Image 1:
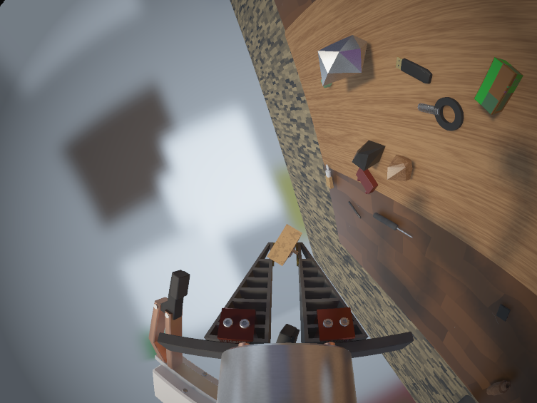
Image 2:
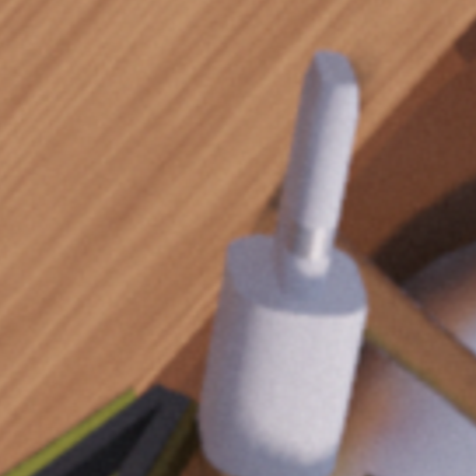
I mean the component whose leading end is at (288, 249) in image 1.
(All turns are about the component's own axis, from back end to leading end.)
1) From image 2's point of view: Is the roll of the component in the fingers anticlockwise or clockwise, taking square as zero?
Anticlockwise
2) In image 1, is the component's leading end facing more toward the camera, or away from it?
Away
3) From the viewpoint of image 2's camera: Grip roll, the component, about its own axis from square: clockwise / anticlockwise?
Anticlockwise
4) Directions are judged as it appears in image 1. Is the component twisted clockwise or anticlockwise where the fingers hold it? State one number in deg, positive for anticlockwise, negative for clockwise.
-31
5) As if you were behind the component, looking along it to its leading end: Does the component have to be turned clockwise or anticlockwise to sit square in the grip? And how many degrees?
Anticlockwise, 31°
